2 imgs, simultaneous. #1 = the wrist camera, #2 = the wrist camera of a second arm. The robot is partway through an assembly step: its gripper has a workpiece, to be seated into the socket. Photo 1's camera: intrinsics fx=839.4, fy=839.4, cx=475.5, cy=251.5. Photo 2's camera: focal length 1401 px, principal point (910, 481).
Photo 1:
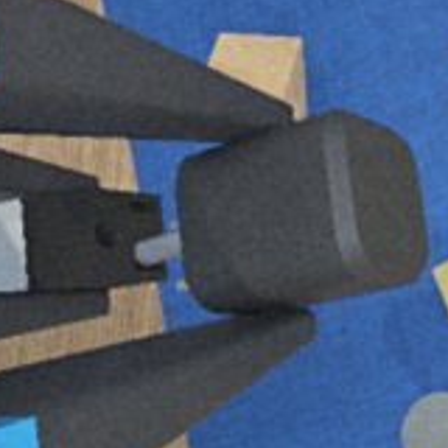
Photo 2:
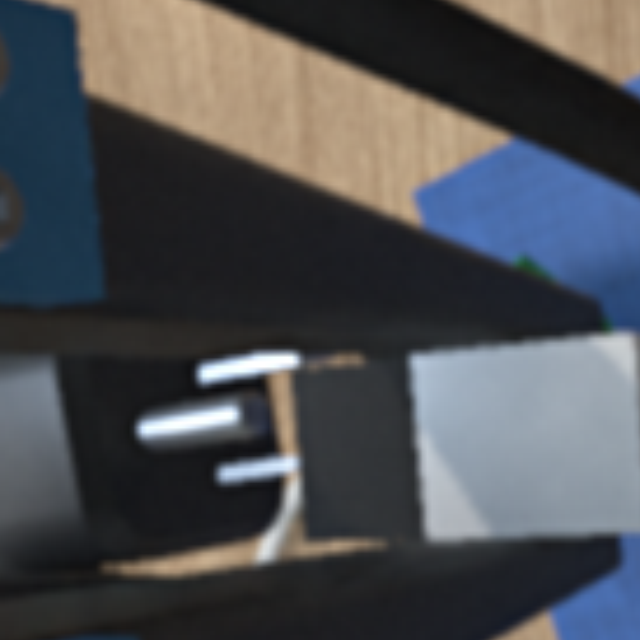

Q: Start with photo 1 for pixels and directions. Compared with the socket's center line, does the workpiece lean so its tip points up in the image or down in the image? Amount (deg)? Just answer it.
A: Down, 4°
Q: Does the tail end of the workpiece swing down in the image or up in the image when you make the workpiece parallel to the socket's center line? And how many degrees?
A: Down, 4°
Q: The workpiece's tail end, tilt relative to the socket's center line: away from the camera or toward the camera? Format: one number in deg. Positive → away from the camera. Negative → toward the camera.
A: -1
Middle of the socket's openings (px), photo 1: (127, 235)
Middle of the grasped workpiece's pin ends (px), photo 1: (164, 255)
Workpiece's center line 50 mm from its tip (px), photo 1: (371, 201)
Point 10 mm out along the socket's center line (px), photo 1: (165, 228)
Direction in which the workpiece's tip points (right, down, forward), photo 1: [-0.90, 0.20, 0.39]
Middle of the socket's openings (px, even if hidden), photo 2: (370, 451)
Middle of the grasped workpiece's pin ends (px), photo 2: (295, 409)
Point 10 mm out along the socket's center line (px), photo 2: (307, 456)
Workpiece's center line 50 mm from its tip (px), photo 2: (9, 458)
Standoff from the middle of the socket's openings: 10.2 mm
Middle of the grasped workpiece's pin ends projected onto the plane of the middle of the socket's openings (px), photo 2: (359, 403)
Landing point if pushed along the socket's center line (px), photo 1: (126, 261)
